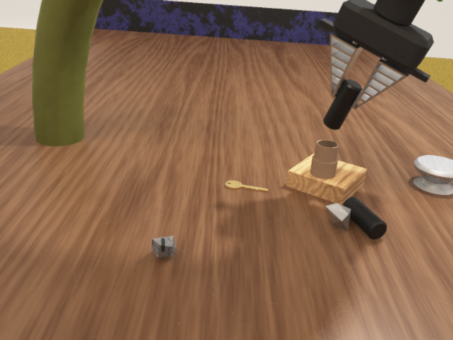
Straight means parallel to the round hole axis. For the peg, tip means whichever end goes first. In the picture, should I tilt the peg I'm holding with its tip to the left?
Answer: No
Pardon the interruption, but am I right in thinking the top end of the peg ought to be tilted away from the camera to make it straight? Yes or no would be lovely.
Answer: Yes
